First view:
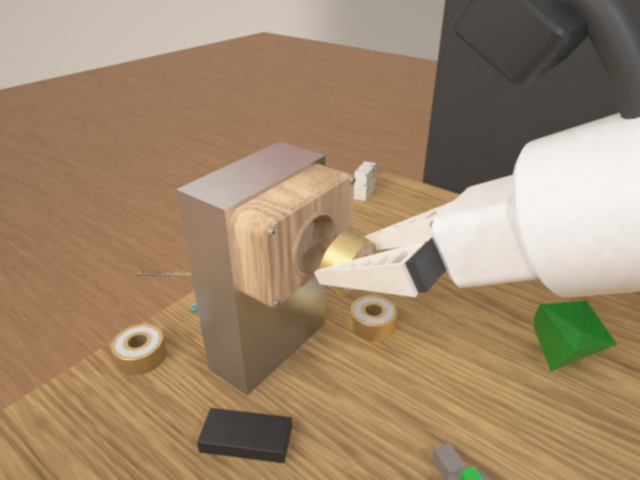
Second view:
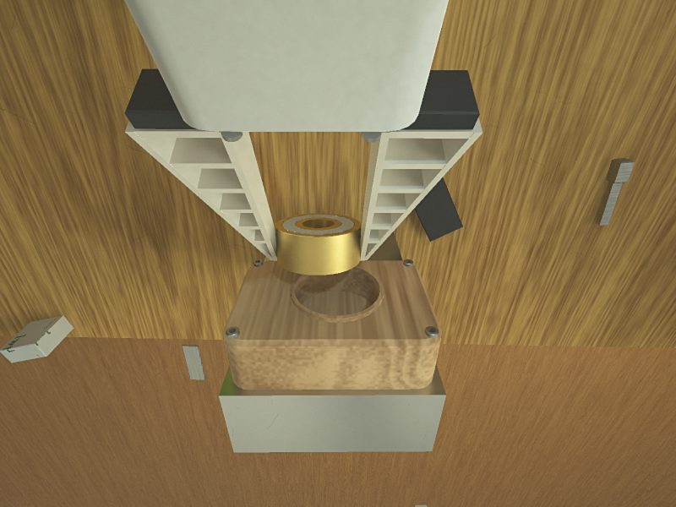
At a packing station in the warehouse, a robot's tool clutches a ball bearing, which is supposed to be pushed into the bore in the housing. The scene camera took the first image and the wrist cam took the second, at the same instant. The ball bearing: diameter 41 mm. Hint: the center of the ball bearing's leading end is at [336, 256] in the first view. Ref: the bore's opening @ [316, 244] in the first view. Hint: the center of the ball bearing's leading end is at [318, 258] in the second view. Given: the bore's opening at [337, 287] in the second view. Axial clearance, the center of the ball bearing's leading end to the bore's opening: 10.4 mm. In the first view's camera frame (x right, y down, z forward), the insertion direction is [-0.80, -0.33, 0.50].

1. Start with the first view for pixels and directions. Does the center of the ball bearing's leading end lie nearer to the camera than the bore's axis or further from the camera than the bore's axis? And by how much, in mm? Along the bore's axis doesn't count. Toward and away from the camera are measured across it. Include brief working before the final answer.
The first view: leading end at [336, 256], bore at [316, 244]
The second view: leading end at [318, 258], bore at [337, 287]
Let g be the gap along the axis, d the offset away from the first view's camera, and s the offset downward in the first view
s ≈ 1.8 mm
In the first view it looks 15.8 mm out along the axis: 0.86 g + 0.51 d = 15.8
In the second view it looks -9.2 mm across the axis (right is positive): -0.77 d + 0.64 s = -9.2
Solving: g = 10.4 mm, d = 13.4 mm
=> 13.4 mm further
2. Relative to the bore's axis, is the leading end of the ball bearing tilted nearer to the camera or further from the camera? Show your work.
Leading end at [336, 256]
10 mm back along its center line: [348, 263]
If it were straight, that would be at [349, 261]
The difference has a component of 0.7 px further from the camera
At about 0.66 px/mm, that's 0.7 / 0.66 = 1.1 mm
Its tail end leans asin(1.1 / 10) = 6° that way, so its leading end points nearer to the camera
=> nearer
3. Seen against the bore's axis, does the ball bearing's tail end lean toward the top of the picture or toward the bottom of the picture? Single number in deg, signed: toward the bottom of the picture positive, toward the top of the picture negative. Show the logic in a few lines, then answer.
Leading end at [336, 256]
10 mm back along its center line: [348, 263]
If it were straight, that would be at [349, 261]
The difference has a component of 2.0 px toward the bottom of the picture
At about 1.5 px/mm, that's 2.0 / 1.5 = 1.3 mm
Its tail end leans asin(1.3 / 10) = 7° that way, so its leading end points toward the top of the picture
=> +7
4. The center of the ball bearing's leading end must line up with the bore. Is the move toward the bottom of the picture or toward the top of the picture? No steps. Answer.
up
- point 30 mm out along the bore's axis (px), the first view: [354, 260]
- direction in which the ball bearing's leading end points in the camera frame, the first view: [-0.79, -0.47, 0.41]
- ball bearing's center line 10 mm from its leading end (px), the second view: [318, 239]
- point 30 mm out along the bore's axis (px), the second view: [337, 232]
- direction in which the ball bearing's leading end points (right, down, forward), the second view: [0.00, 0.94, 0.35]
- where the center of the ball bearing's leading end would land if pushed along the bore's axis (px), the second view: [319, 275]
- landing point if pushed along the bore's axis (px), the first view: [324, 251]
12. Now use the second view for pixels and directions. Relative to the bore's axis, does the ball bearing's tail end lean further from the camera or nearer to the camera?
further
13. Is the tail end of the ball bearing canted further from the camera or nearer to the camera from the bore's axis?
further
